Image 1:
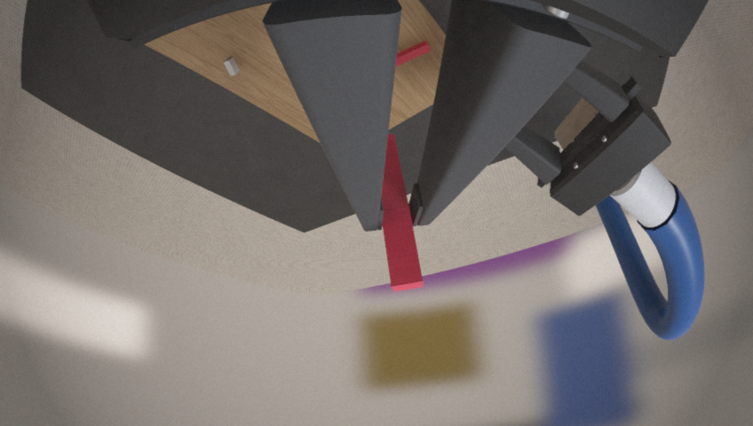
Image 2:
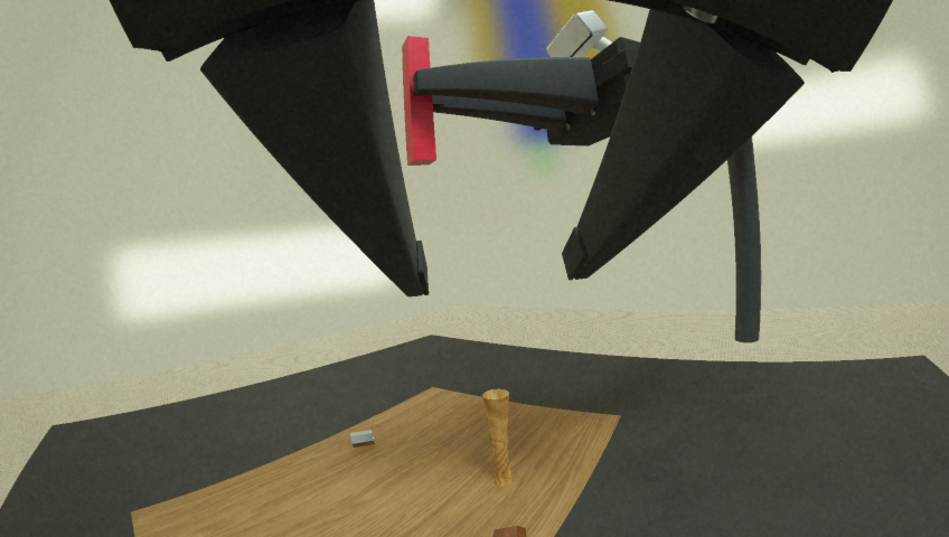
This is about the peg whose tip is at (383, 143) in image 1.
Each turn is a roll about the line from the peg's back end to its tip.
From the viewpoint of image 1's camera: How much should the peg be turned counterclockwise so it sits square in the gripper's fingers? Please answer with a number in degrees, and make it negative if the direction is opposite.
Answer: -12

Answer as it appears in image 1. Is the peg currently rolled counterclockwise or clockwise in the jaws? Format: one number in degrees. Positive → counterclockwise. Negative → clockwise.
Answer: +12

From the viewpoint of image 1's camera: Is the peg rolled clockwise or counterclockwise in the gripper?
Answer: counterclockwise
